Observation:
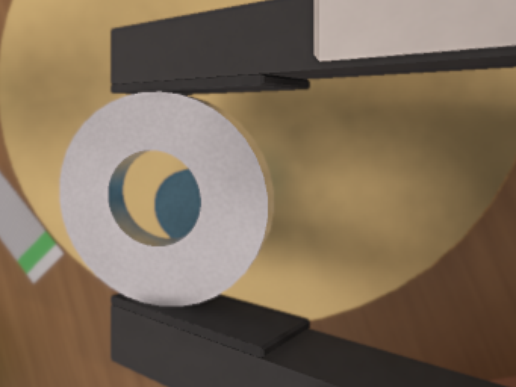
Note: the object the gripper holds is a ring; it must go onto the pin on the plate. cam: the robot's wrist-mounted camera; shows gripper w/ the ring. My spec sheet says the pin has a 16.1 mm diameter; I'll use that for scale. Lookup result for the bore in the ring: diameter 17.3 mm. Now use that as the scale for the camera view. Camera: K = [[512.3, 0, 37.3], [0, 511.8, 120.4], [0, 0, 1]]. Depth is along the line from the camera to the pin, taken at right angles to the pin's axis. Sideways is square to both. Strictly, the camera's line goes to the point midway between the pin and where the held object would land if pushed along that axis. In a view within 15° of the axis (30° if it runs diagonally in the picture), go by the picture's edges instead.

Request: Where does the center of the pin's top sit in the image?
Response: (191, 207)

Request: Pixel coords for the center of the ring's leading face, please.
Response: (165, 193)

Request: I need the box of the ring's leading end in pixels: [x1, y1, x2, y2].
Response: [77, 94, 274, 293]

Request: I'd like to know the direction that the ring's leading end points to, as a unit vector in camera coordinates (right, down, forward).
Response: [0.53, 0.00, 0.85]

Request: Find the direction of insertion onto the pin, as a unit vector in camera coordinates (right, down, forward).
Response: [0.51, 0.01, 0.86]

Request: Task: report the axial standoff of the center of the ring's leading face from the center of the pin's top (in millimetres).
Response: 11.2

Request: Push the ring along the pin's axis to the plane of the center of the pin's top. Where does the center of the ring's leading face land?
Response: (181, 187)

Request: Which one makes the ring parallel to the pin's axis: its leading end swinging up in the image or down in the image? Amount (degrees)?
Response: 0°

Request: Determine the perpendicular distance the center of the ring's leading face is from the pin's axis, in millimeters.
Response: 4.7

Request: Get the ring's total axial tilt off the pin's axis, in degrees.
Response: 1
